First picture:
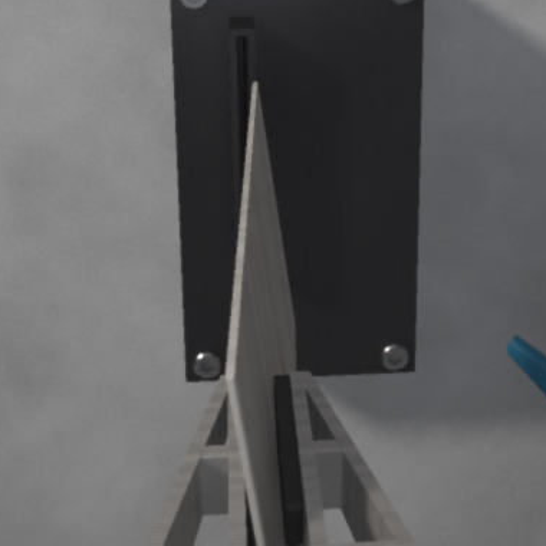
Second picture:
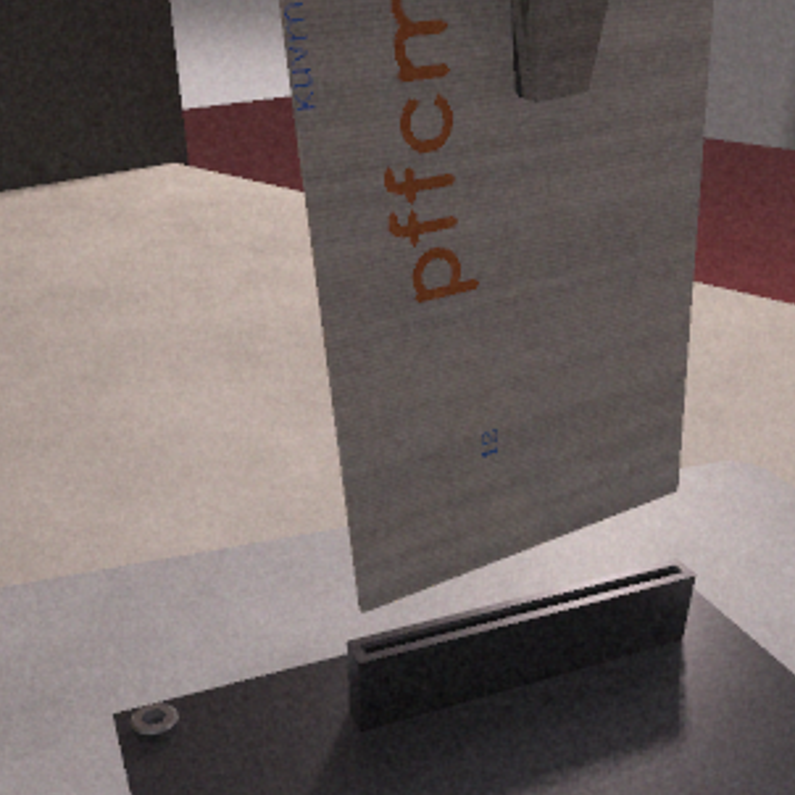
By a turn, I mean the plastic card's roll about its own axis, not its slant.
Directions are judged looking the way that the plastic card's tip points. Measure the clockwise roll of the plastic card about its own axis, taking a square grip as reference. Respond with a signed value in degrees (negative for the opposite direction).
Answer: -8

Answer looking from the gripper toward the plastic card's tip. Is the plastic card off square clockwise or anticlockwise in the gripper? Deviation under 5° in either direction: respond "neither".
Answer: anticlockwise

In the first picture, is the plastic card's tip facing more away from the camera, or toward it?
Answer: away

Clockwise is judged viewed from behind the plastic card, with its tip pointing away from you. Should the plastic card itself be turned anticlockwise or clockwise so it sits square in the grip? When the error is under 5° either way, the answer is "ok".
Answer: clockwise

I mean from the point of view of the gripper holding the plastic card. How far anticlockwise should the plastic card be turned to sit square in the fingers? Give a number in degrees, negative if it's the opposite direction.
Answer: -8
